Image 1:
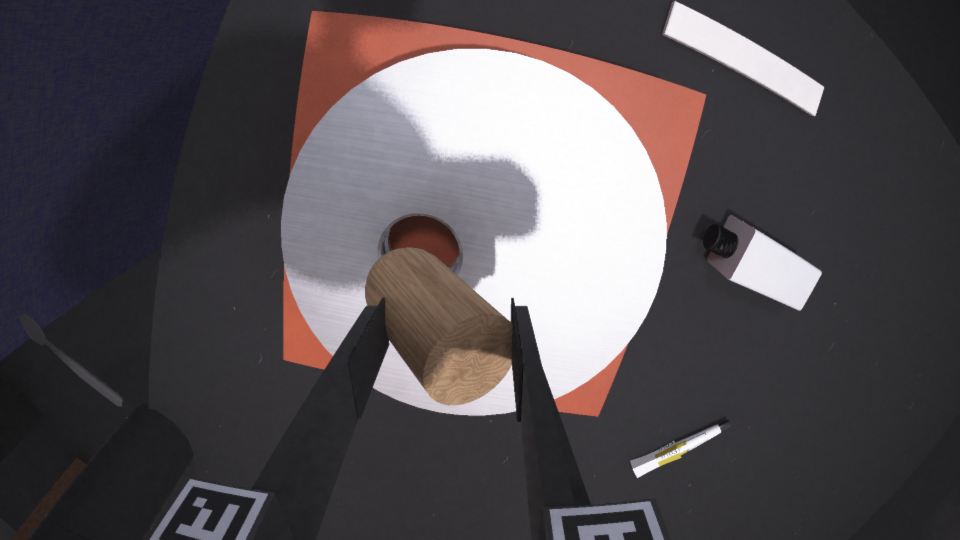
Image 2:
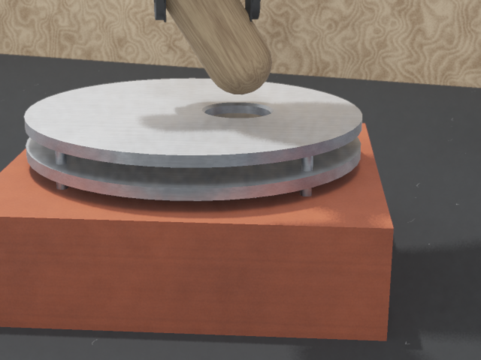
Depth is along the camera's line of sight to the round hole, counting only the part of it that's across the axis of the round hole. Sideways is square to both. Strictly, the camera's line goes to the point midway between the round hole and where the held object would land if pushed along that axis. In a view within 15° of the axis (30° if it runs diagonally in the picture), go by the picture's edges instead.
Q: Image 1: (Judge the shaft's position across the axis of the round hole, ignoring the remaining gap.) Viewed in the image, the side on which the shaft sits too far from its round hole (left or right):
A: Left
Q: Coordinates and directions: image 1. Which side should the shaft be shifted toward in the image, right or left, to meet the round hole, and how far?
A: Right, 6.8 mm
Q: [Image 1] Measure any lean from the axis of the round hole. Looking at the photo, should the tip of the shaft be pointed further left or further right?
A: It should be pointed further right.
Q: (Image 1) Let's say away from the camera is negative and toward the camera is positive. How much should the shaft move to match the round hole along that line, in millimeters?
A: +7.6 mm
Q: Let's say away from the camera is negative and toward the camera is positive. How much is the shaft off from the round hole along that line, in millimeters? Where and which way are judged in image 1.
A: -7.6 mm
